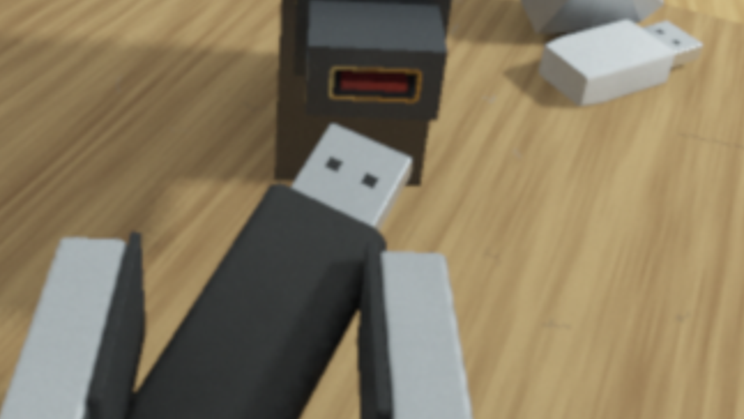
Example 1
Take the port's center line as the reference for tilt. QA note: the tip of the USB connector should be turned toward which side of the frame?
Left
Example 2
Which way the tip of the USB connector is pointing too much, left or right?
It points too much to the right.
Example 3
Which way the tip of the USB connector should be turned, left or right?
It should be turned to the left.
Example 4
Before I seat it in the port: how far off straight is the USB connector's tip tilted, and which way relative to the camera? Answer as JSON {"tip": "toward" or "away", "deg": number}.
{"tip": "toward", "deg": 17}
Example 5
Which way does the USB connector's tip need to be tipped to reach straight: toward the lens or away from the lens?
Away from the lens, by 17°.
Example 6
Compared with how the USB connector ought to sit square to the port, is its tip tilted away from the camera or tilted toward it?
Toward it
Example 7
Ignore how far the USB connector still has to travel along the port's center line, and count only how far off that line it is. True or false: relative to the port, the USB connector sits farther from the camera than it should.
True
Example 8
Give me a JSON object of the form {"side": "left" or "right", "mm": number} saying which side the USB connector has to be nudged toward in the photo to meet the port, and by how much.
{"side": "right", "mm": 1.2}
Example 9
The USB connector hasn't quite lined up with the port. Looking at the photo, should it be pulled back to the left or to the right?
It should be pulled back to the right.
